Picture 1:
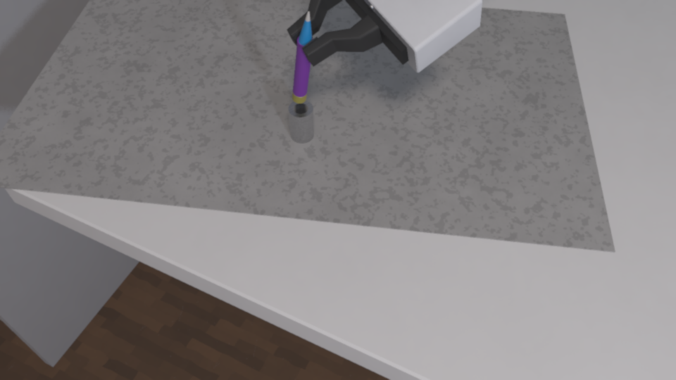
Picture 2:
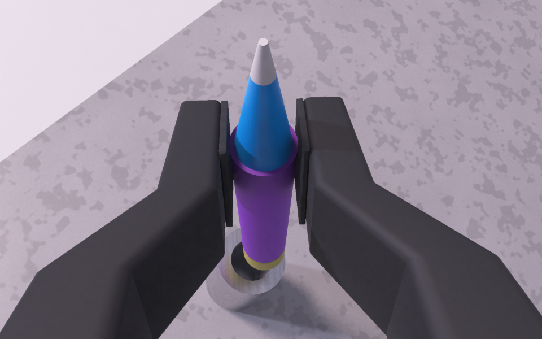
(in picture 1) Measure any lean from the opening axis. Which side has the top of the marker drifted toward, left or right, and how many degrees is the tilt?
Right, 6°
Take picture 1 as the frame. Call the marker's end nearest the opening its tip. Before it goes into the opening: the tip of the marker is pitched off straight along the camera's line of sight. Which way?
Away from the lens
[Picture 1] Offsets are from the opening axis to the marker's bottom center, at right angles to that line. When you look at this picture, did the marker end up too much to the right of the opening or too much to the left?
left
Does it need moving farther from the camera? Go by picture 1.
No.
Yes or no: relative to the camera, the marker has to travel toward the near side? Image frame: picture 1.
Yes
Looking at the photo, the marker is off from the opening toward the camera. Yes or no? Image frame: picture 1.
No
